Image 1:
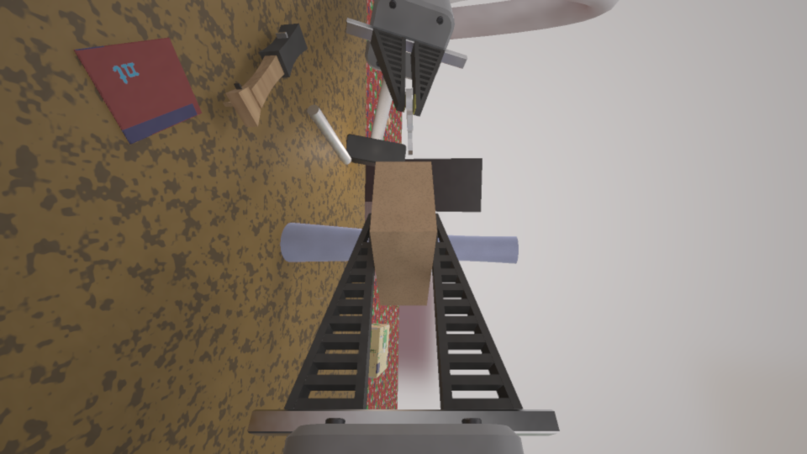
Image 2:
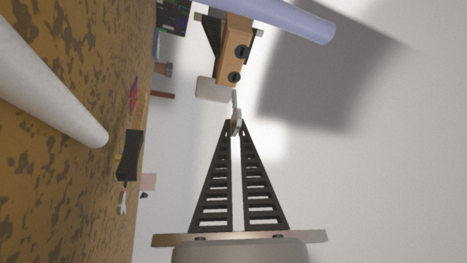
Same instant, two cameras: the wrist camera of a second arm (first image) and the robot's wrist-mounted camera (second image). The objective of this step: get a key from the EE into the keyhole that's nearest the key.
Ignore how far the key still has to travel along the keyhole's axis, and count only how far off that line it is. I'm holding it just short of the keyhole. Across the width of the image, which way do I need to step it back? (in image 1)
To the right.
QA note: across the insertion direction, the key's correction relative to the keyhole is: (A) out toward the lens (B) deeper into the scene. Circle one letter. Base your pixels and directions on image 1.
A
